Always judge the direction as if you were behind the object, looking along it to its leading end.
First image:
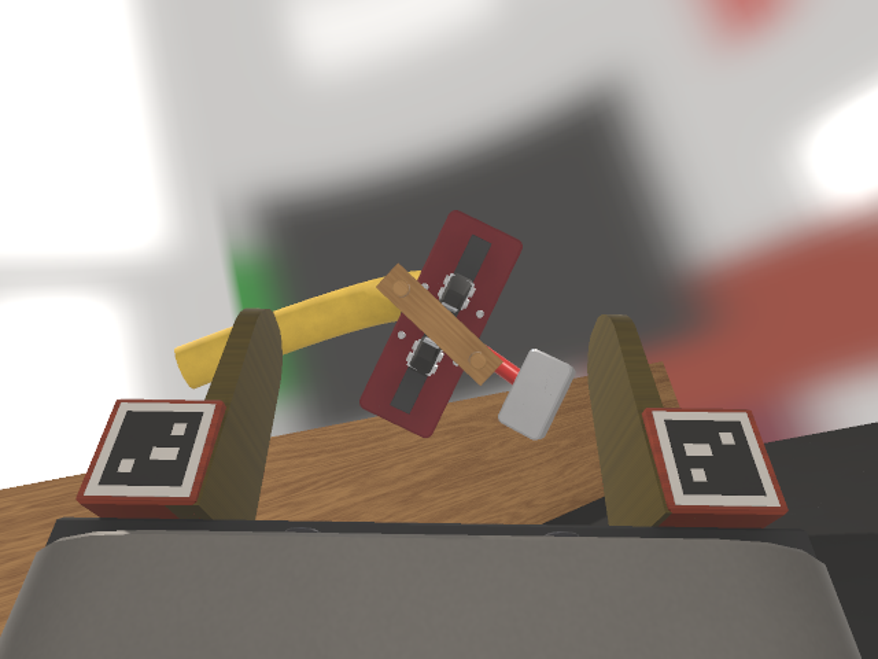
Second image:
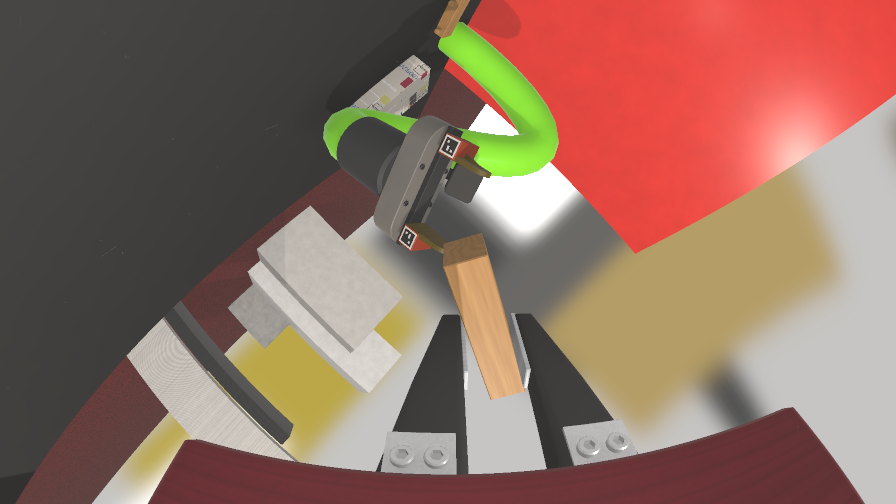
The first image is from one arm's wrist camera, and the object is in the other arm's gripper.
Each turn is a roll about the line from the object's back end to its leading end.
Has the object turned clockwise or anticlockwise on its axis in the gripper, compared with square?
Anticlockwise
